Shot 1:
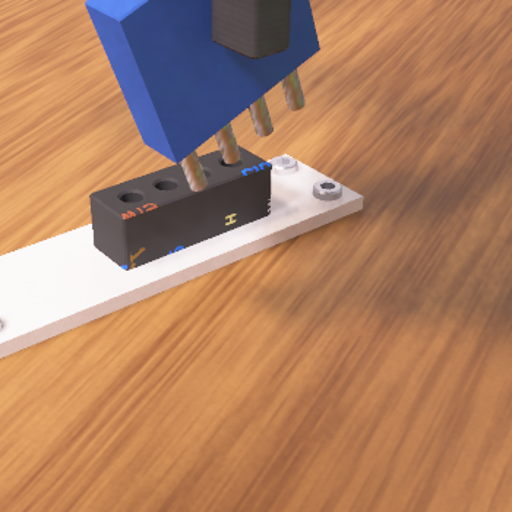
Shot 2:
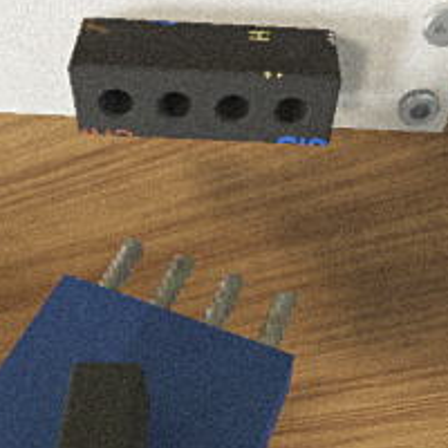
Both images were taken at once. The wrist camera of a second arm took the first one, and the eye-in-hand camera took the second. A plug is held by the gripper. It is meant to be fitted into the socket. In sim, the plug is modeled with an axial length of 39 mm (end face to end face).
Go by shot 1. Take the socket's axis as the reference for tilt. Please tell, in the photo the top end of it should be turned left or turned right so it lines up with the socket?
right

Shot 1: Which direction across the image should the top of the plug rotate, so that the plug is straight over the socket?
Right

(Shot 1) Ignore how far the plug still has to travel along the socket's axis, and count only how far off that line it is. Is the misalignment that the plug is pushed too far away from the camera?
No

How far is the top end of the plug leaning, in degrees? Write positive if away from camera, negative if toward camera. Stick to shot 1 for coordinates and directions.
-15°

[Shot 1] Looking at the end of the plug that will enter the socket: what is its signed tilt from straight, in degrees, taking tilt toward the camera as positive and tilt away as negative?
-15°

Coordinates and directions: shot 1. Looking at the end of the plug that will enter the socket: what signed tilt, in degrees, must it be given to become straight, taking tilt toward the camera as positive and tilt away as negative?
15°

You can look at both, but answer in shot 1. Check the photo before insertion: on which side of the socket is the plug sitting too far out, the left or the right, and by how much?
The right, 12.3 mm

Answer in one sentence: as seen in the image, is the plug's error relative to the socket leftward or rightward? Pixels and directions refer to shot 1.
Its error is rightward.
